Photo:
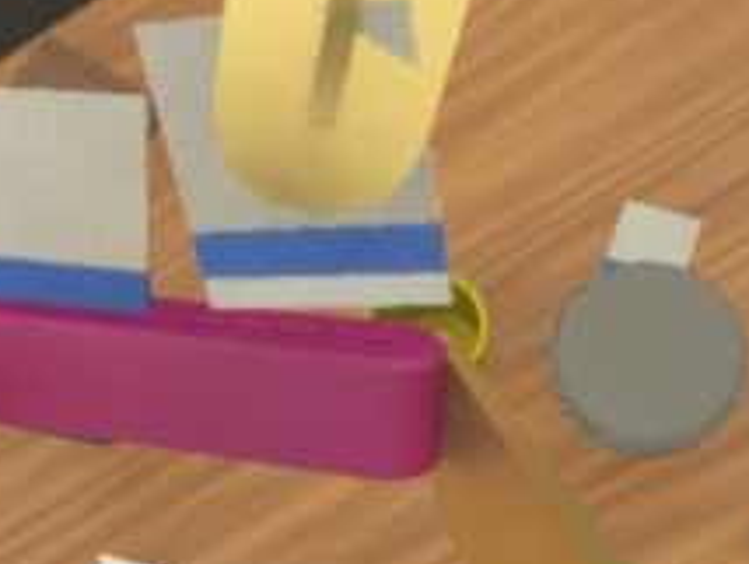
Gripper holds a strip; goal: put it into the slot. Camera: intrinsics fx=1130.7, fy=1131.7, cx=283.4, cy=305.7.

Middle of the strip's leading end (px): [328, 303]
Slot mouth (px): [290, 329]
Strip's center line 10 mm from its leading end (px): [311, 226]
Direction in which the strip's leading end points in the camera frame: [0.20, 0.83, 0.53]
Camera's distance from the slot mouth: 15.1 cm
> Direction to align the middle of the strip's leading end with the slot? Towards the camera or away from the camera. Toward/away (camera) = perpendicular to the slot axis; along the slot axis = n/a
Away
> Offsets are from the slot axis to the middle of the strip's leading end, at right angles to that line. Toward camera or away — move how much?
22.2 mm away from the camera.
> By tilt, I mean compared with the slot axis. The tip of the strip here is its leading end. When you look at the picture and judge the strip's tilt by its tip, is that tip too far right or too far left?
The tip is too far right.
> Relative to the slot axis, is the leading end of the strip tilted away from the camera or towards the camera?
Away
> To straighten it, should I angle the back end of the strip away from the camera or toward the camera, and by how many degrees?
Away from the camera, 16 degrees
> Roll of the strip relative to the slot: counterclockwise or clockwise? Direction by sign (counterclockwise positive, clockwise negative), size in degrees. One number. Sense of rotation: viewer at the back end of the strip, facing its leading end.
1
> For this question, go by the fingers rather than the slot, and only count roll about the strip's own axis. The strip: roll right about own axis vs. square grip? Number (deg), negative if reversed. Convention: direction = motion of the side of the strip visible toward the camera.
-24
